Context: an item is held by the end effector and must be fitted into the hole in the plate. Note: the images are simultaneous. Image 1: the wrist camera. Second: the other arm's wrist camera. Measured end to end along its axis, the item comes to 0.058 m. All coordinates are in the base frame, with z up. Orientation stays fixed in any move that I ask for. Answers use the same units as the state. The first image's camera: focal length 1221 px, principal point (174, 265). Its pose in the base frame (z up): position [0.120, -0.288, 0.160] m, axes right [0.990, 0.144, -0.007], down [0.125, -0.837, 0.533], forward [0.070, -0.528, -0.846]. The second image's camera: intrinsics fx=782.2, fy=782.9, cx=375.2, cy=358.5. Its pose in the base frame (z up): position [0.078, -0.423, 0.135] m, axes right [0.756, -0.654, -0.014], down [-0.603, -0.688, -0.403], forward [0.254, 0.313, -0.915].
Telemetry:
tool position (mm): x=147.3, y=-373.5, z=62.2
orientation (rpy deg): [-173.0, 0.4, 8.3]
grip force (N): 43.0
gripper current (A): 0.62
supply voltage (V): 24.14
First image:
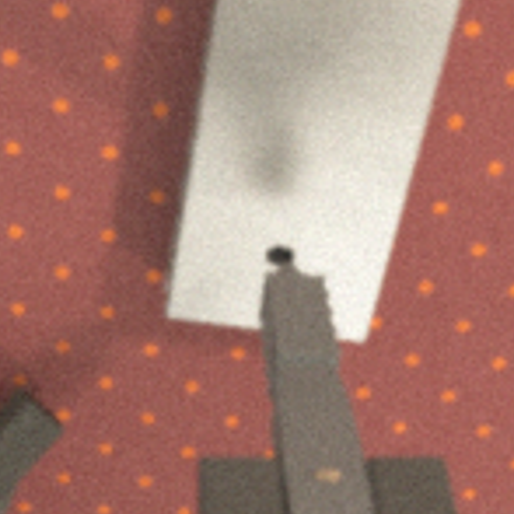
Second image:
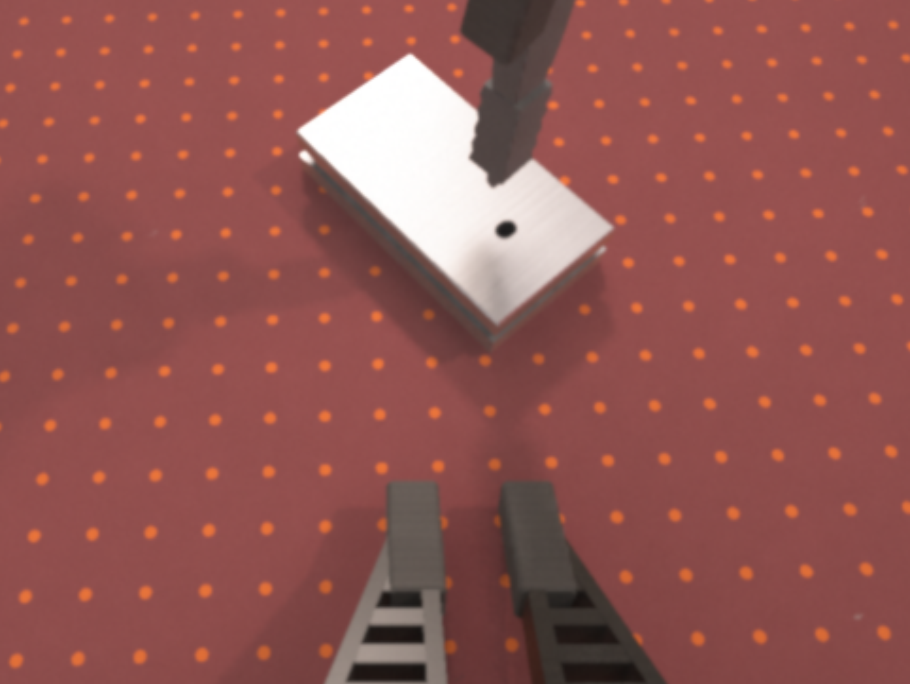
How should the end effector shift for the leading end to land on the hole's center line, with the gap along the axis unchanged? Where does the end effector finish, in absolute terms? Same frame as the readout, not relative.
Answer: x=147.9, y=-377.8, z=62.2
